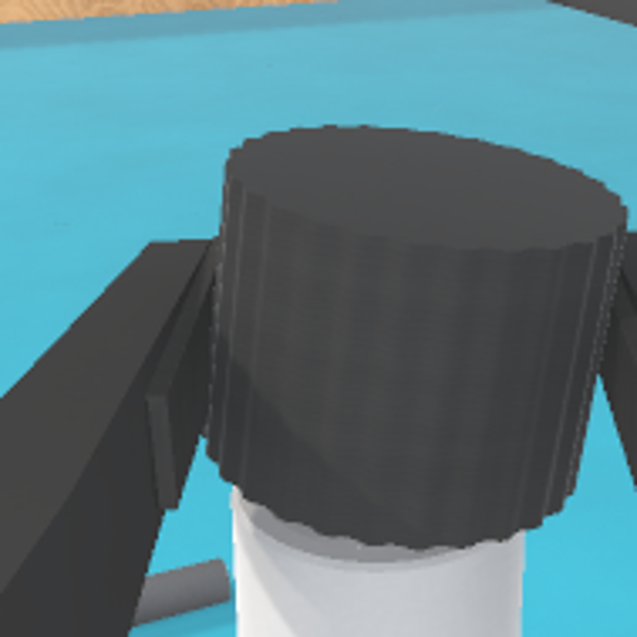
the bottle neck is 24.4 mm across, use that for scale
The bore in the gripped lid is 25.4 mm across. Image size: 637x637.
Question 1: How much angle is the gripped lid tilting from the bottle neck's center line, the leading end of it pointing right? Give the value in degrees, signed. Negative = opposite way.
-7
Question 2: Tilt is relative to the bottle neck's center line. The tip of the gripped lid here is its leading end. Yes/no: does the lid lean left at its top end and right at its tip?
no
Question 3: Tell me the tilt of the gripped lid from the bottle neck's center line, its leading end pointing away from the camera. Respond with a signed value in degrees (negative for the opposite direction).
-1
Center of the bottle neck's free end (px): (379, 479)
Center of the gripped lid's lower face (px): (392, 442)
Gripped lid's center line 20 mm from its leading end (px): (424, 212)
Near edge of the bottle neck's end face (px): (379, 562)
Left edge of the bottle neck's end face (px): (238, 479)
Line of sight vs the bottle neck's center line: 59 degrees
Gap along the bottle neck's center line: 3.5 mm
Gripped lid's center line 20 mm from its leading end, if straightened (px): (392, 212)
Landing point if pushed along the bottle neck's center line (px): (392, 479)
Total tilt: 7 degrees
